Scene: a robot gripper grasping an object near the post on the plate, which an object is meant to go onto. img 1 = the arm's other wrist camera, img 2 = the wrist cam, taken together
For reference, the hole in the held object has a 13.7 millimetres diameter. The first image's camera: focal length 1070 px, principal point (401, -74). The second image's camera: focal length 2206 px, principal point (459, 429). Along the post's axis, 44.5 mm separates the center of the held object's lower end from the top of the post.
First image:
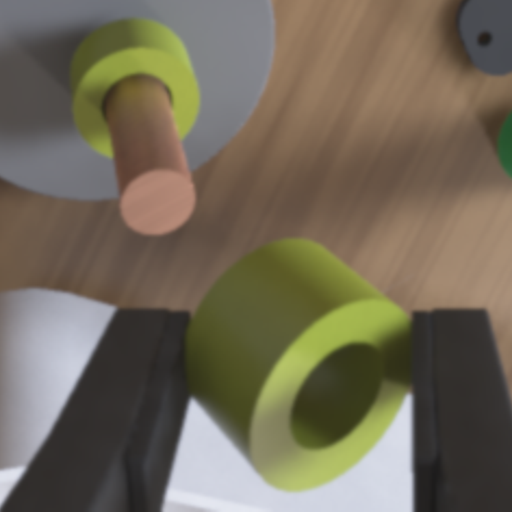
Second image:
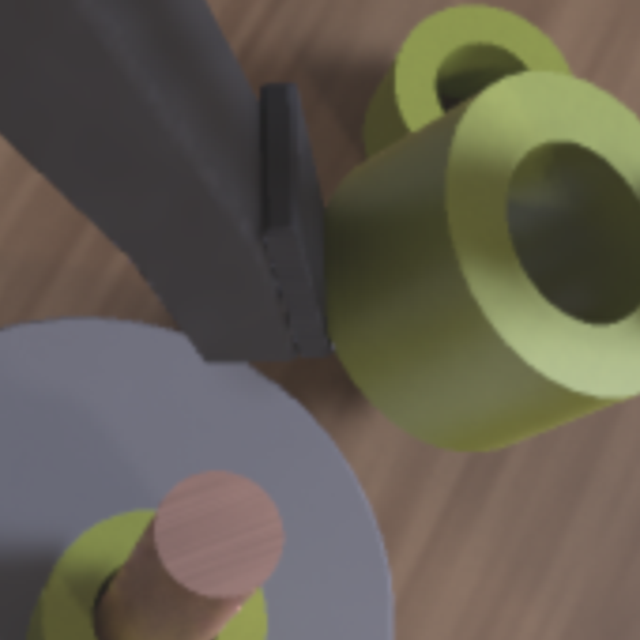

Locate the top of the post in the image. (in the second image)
(219, 533)
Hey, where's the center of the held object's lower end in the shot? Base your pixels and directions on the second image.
(444, 299)
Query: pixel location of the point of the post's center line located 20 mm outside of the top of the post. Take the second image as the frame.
(264, 473)
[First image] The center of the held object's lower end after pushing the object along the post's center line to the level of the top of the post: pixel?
(210, 155)
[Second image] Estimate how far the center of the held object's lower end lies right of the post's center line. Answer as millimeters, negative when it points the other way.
8.6
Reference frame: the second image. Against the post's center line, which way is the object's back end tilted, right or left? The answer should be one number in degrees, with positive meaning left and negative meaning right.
-20.9
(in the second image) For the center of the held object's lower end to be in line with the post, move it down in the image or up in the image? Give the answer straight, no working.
down
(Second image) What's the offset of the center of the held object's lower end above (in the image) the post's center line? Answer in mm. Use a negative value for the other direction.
7.5
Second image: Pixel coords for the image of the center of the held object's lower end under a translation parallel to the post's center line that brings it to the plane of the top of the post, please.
(312, 463)
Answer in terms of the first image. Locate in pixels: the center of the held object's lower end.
(264, 325)
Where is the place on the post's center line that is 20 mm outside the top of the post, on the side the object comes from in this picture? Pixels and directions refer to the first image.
(173, 273)
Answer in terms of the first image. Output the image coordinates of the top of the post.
(158, 202)
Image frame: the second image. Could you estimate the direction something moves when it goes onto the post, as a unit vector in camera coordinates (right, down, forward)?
[-0.29, 0.29, 0.91]
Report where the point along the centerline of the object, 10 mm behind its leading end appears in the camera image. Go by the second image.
(528, 258)
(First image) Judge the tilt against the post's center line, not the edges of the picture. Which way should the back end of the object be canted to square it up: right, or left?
It should be canted left.
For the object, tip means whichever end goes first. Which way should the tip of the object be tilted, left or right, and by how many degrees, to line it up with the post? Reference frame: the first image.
Right, 20.6 degrees
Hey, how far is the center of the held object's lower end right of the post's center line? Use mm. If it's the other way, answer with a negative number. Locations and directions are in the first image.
9.9
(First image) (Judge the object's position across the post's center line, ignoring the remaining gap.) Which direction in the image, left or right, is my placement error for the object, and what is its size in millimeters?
Right, 9.9 mm
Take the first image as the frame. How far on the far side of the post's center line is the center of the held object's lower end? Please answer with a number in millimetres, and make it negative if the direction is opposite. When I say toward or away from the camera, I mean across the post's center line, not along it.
-5.6
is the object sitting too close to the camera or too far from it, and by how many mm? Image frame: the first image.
too close to the camera, 5.6 mm
